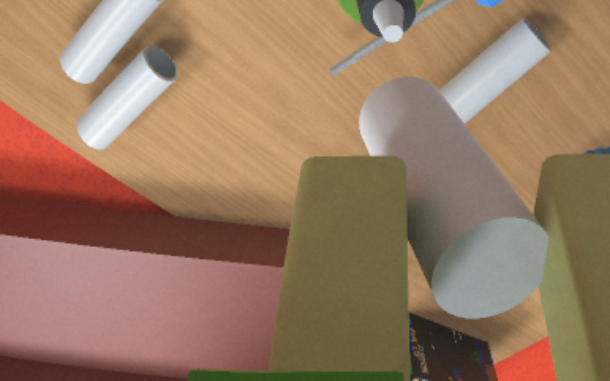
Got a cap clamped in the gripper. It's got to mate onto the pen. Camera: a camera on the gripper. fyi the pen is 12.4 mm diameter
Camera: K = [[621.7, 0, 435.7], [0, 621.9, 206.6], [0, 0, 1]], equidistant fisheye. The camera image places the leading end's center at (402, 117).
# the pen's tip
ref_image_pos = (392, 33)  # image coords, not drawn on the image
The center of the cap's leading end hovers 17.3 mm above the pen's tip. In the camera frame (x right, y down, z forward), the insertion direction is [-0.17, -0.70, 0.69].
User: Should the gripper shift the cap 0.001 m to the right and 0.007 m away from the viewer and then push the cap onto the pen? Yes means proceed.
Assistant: No. That move goes the wrong way. Tilt the cap's tail end 9° to the left and 8° away from the viewer, pivoting on its leading end. Shift the cap 0.001 m to the right and 0.007 m toward the viewer. Then slide it straight on.
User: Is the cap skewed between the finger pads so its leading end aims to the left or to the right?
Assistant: Left
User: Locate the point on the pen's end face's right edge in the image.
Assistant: (402, 31)
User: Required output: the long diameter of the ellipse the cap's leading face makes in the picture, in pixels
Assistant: 90 px
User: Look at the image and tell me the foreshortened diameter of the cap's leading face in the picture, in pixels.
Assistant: 77 px
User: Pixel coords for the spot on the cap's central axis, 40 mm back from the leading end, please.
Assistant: (488, 262)
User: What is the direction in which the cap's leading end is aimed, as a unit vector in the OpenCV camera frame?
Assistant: [-0.30, -0.55, 0.78]
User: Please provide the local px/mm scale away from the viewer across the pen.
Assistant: 4.6
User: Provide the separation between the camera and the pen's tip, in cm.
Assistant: 11.8 cm
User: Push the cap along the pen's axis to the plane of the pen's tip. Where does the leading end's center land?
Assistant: (391, 65)
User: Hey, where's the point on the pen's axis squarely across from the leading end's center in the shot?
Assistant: (404, 83)
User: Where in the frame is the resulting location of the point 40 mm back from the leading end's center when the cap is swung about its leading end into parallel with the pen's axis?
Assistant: (443, 307)
